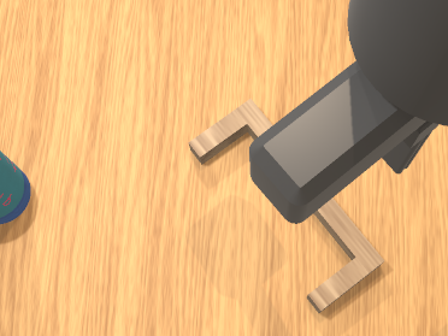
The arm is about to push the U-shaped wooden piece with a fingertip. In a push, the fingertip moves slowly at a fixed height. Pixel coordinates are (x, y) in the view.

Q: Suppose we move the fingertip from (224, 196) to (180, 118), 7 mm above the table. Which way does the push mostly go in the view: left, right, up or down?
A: up

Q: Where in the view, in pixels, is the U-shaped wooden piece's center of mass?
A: (296, 194)

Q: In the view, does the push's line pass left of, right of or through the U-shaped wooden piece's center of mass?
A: Left of it

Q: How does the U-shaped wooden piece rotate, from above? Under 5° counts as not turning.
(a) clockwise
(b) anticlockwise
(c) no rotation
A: a
